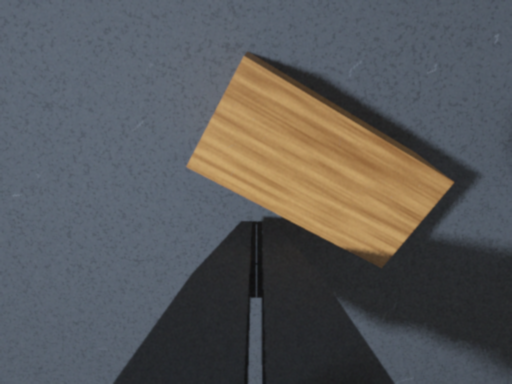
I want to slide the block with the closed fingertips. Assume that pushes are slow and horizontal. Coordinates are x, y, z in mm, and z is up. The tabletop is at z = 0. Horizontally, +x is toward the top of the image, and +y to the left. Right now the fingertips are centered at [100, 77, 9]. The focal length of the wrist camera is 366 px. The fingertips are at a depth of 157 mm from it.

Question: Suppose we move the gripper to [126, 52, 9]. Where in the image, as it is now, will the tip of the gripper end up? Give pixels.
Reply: [318, 182]

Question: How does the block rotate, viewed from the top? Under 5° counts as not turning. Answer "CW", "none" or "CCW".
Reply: CCW
